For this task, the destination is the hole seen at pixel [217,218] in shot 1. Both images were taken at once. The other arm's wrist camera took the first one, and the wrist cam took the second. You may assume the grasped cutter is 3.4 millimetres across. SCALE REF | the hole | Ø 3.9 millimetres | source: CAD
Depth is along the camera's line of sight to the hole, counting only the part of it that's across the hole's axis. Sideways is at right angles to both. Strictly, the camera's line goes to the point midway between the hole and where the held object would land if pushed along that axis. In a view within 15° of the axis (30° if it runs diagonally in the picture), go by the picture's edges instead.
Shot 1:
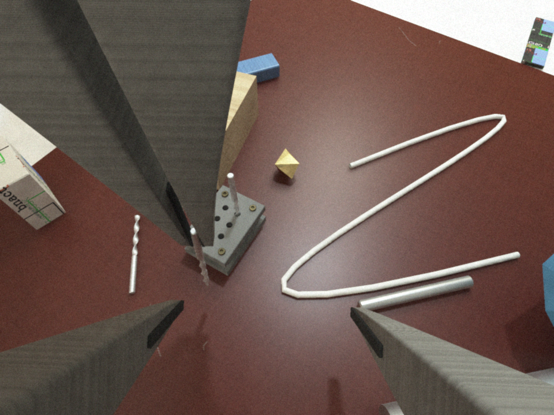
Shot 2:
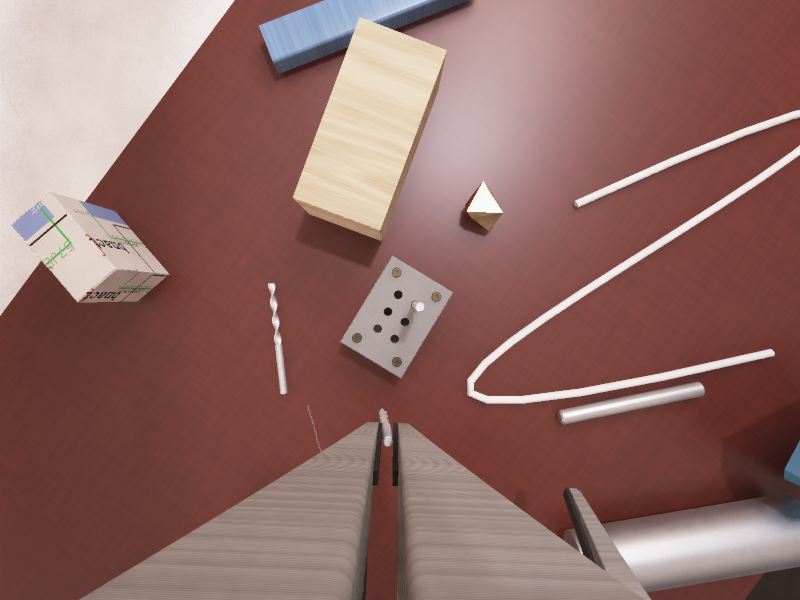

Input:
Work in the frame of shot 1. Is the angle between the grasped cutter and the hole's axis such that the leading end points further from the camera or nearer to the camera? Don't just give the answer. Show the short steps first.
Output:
Leading end at (206, 283)
50 mm back along its center line: (194, 234)
If it were straight, that would be at (187, 241)
The difference has a component of 4.3 px further from the camera
At about 2.09 px/mm, that's 4.3 / 2.09 = 2.1 mm
Its rear end leans asin(2.1 / 50) = 2° that way, so its leading end points nearer to the camera
=> Nearer
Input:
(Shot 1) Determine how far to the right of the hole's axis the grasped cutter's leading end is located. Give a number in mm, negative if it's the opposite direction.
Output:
-17.3
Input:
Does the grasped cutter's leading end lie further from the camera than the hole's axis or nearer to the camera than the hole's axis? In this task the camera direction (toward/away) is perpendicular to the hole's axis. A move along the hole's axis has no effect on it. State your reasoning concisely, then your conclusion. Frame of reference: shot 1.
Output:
Leading end at (206, 283), hole at (217, 218)
Gap along the axis ≈ 6.1 mm
Pushed straight in, it lands at (208, 286)
Its miss has a component of 61.2 px nearer to the camera
Scale that way ≈ 1.56 px/mm
Offset = 61.2 / 1.56 = 39.2 mm
=> Nearer
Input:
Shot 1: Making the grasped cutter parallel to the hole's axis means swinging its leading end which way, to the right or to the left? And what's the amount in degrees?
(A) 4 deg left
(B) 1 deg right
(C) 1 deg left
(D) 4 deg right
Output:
D
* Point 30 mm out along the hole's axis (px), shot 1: (209, 190)
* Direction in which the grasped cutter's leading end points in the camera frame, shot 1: [-0.05, 0.58, 0.82]
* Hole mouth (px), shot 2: (387, 311)
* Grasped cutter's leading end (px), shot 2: (382, 411)
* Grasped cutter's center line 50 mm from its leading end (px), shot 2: (388, 439)
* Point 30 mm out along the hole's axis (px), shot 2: (386, 314)
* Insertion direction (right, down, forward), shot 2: [-0.01, -0.01, 1.00]
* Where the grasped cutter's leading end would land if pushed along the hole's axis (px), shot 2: (383, 408)
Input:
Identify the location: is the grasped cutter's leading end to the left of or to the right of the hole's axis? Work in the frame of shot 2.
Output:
Left
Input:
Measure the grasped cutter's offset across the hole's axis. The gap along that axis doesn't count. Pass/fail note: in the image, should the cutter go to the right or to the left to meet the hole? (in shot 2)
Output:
To the right
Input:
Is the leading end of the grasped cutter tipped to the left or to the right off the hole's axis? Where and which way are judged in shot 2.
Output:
Left
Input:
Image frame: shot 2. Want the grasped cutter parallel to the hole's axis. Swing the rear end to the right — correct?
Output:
No
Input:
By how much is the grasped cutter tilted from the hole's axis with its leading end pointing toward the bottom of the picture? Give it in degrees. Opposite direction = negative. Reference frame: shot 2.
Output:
4
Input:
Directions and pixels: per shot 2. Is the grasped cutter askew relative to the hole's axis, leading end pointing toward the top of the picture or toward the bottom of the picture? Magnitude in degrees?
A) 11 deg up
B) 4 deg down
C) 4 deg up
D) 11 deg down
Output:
B
